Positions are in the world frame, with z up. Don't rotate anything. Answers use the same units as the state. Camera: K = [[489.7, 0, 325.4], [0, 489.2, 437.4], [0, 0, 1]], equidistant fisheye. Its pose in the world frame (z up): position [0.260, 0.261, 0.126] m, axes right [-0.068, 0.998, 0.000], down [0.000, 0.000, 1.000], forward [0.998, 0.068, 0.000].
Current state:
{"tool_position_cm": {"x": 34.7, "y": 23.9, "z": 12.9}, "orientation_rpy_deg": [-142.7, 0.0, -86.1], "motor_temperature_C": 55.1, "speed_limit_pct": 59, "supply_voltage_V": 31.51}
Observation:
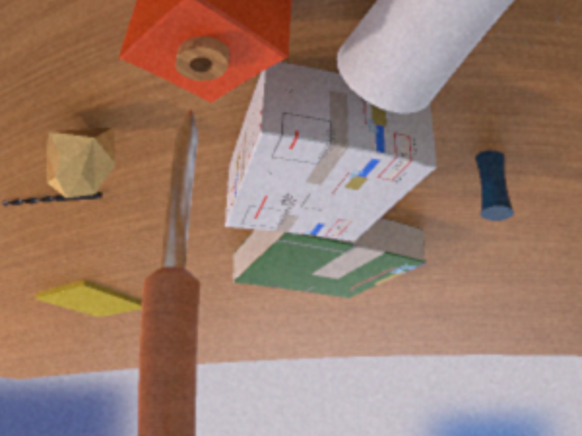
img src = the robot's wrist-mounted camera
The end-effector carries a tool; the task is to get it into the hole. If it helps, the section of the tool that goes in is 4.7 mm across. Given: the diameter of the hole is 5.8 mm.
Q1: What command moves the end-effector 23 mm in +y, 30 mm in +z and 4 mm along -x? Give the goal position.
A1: {"x": 34.3, "y": 26.2, "z": 15.9}
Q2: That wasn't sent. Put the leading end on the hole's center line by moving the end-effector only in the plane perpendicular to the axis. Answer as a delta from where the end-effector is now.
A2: {"x": 0.5, "y": -0.1, "z": 0.0}
